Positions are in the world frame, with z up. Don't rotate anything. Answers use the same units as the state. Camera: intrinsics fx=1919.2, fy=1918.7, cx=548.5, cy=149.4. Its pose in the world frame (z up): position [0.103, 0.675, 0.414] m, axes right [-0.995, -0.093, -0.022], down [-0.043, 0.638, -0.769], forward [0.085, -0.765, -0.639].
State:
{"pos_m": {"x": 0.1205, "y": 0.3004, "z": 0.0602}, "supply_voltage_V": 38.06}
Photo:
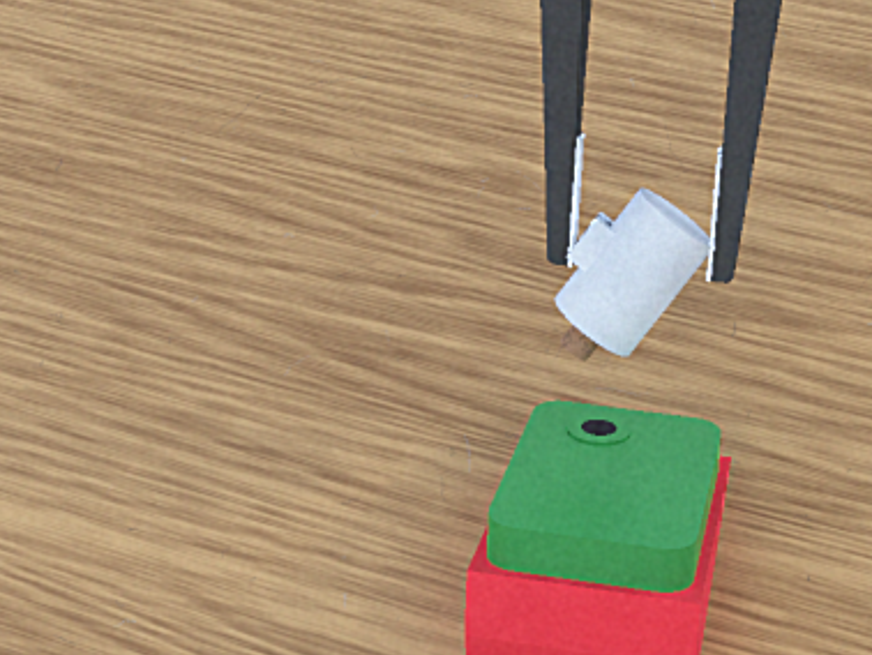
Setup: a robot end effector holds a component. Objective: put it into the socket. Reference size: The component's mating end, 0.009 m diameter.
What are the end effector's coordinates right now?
{"x": 0.1205, "y": 0.3004, "z": 0.0602}
